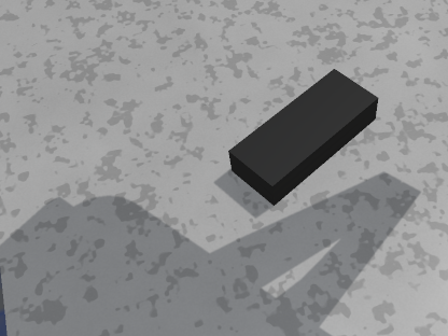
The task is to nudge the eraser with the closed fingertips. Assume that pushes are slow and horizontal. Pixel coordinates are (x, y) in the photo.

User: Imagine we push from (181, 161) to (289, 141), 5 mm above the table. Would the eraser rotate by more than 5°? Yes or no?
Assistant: Yes
